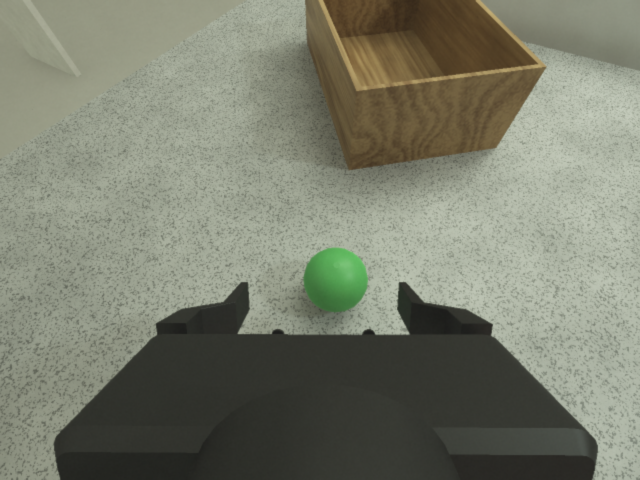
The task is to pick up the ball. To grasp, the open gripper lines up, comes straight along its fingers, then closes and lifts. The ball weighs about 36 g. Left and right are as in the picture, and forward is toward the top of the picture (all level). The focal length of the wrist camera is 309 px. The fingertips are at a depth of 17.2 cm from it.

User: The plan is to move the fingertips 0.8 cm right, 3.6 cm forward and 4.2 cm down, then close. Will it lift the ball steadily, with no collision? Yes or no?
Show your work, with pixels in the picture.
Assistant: Open fingertips: (278, 270) and (391, 270)
Their height above the table: 3.5 cm
Way in: clear.
The fingers overlap it by 1.8 cm from their tips.
Width at the pads: 4.5 cm
Once gripped, the pads press on it about 15° from head-on.
Weight: about 36 g
Center of mass: (335, 279)
The pads can hold that.
Answer: Yes
